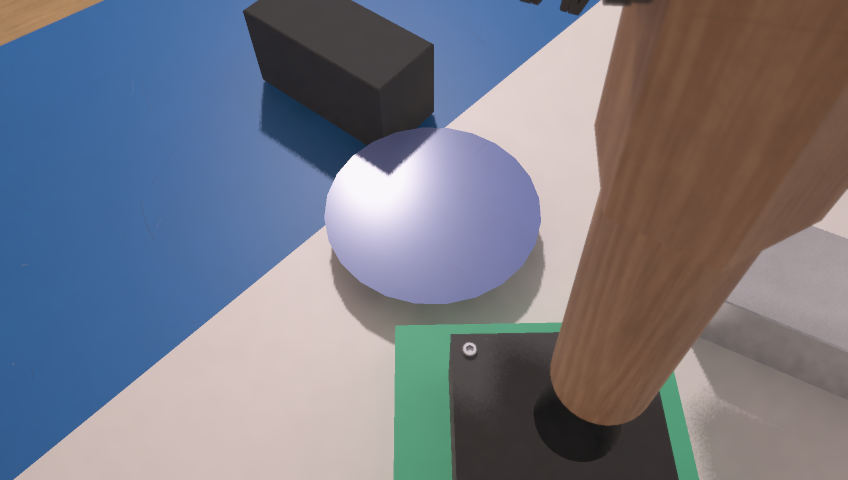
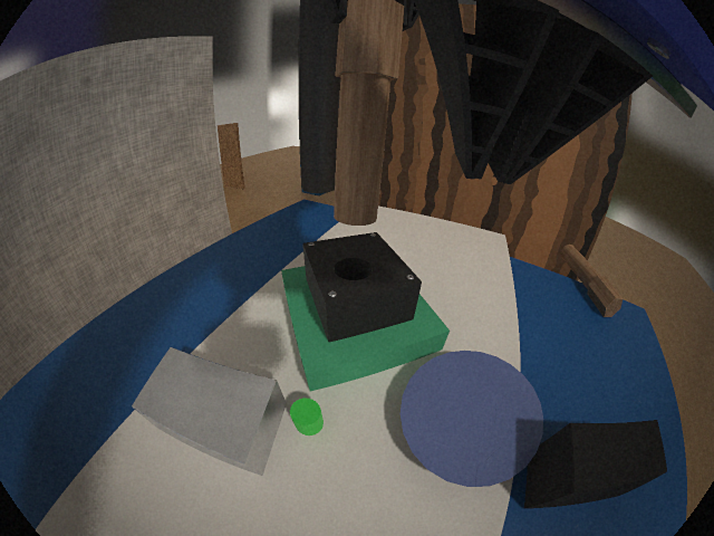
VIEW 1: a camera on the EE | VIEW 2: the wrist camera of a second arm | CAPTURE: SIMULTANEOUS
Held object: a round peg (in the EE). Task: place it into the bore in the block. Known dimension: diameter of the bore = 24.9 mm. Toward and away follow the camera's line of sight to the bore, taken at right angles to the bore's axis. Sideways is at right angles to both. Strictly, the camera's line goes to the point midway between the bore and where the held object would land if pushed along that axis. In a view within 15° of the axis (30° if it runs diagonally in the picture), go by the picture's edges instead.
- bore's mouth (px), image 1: (577, 417)
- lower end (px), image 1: (602, 374)
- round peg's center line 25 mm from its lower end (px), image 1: (623, 330)
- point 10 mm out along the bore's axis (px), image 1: (584, 406)
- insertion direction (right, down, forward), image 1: [0.00, 0.54, 0.84]
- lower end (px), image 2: (355, 216)
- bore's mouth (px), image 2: (353, 268)
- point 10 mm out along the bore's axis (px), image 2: (353, 255)
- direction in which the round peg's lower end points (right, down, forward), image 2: [-0.07, 0.84, 0.54]
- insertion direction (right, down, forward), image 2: [-0.03, 0.83, 0.55]
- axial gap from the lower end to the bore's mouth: 35.2 mm
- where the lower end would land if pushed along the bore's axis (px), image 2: (354, 267)
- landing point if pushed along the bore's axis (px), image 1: (574, 419)
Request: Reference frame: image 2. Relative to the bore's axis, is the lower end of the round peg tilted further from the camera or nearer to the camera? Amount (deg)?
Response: 1 degree nearer
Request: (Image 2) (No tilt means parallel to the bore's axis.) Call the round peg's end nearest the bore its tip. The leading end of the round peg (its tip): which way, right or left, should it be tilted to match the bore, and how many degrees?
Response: Right, 2°
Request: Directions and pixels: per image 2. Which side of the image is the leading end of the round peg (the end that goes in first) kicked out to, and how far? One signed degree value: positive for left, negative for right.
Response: 2°
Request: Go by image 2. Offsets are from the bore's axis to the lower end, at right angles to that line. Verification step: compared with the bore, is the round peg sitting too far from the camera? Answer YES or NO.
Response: YES
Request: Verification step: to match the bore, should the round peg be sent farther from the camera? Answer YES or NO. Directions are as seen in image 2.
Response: NO
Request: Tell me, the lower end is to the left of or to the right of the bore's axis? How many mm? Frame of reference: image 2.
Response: 0.6 mm right
